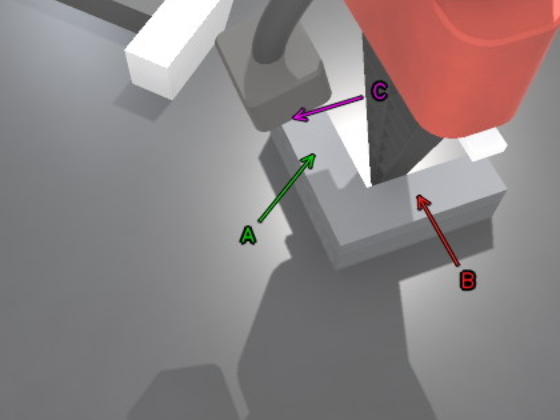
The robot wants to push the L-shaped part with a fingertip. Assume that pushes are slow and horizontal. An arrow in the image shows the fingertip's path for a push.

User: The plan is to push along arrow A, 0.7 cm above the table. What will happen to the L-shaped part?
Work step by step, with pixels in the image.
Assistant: The push goes from [259, 221] to [312, 155].
In the image, it goes mostly up.
The center of mass is at [368, 187]. Projected to the push's height, it's at [366, 195].
The push's line passes left of the center of mass.
Pushing up, left of the center of mass, turns it clockwise.
Answer: It slides, and turns clockwise by about 20° (seen from above).
